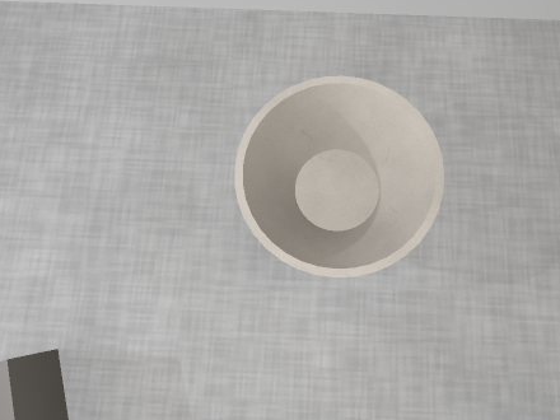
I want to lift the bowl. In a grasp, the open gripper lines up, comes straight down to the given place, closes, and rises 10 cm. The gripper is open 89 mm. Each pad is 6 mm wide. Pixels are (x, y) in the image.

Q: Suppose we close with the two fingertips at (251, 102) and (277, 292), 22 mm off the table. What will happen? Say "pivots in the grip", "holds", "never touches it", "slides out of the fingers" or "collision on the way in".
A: slides out of the fingers
